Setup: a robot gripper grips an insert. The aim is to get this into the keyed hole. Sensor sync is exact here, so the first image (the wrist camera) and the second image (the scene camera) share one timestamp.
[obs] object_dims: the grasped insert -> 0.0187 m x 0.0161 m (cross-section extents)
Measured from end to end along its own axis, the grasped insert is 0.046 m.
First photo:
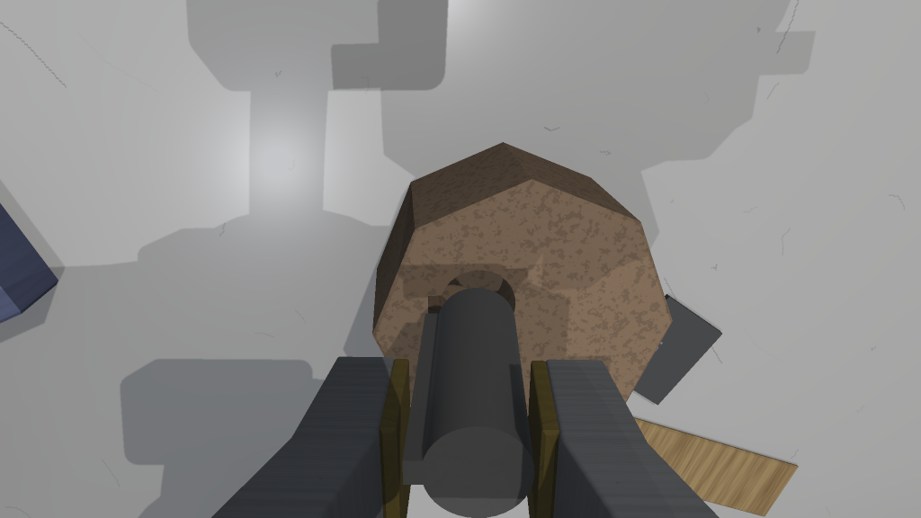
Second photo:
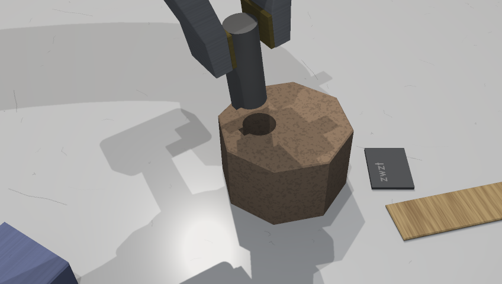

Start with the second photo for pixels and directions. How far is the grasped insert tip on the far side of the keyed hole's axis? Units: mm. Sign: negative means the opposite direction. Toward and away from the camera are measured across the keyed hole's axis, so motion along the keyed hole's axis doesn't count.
1.9
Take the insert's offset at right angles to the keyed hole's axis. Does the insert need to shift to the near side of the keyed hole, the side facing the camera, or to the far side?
near
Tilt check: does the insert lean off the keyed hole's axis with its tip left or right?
Right
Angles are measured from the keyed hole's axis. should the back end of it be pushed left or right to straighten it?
right
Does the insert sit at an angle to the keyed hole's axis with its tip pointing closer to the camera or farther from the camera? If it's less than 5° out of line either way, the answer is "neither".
neither
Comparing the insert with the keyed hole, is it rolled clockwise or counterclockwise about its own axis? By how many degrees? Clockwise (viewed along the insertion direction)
0°
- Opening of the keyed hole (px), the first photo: (477, 305)
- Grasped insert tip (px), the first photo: (476, 323)
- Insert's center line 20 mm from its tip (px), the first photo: (476, 374)
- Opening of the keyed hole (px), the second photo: (259, 123)
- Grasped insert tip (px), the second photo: (251, 98)
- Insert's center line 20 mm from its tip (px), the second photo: (246, 68)
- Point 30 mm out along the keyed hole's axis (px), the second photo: (258, 78)
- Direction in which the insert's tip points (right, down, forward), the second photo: [0.11, 0.67, 0.73]
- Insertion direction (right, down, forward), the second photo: [0.02, 0.73, 0.69]
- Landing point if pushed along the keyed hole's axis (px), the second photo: (252, 121)
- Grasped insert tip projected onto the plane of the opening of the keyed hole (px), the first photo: (468, 291)
